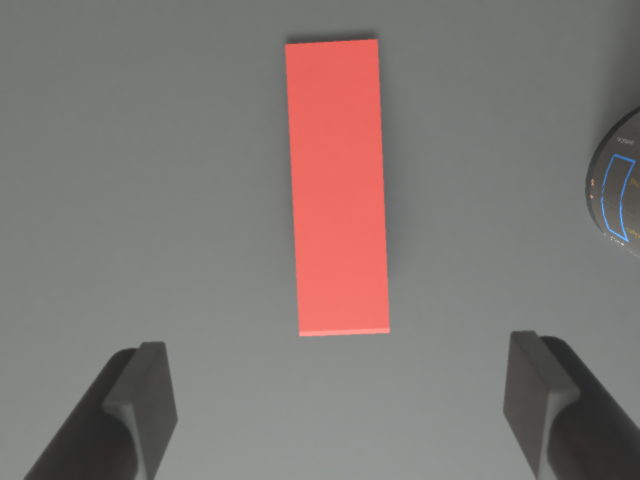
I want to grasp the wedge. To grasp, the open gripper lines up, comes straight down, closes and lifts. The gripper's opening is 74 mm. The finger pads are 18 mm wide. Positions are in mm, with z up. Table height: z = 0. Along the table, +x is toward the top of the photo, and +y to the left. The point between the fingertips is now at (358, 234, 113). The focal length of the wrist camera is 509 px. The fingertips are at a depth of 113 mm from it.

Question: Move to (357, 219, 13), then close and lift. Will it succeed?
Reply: Yes

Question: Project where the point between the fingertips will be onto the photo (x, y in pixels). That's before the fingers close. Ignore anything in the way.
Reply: (369, 233)

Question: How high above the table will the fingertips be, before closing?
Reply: 13 mm
